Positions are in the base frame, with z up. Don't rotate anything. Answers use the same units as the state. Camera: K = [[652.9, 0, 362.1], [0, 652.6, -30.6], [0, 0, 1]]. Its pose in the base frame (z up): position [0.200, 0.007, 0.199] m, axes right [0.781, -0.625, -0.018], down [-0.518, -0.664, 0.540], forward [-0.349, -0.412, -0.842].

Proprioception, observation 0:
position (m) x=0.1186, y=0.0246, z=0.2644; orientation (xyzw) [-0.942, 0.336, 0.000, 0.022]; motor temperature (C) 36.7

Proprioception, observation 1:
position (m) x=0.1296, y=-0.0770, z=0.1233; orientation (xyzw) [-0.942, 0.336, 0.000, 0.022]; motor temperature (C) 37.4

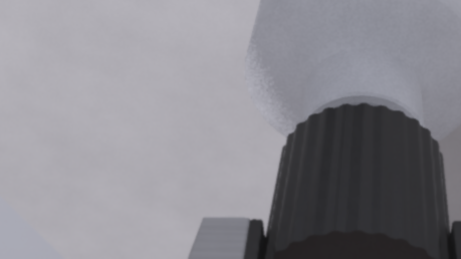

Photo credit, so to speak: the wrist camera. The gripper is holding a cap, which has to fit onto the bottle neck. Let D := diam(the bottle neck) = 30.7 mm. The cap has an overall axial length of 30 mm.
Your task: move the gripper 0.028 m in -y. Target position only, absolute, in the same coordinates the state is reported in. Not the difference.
x=0.1296, y=-0.1050, z=0.1233

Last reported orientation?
[-0.942, 0.336, 0.000, 0.022]

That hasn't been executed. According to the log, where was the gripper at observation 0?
x=0.1186, y=0.0246, z=0.2644

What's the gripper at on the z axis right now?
0.1233
